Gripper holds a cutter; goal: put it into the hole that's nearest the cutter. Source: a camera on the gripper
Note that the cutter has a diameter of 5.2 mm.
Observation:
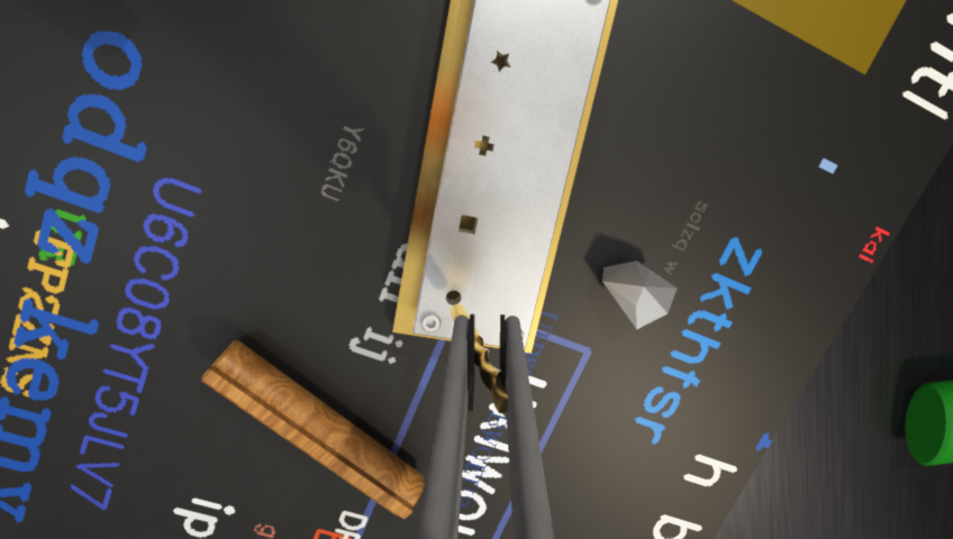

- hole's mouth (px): (453, 297)
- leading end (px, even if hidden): (457, 311)
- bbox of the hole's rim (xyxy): [445, 290, 461, 305]
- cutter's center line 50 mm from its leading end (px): (493, 379)
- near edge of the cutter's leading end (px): (456, 305)
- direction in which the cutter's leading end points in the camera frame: [-0.23, -0.26, 0.94]
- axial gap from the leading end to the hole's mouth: 10.5 mm
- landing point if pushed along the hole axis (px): (455, 301)
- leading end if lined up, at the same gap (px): (455, 307)
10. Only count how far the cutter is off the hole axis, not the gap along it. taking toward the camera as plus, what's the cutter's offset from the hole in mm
-1.3 mm
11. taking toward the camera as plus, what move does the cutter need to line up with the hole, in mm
+1.3 mm
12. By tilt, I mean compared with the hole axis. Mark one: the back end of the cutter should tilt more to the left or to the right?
left
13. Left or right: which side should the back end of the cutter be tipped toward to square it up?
Left
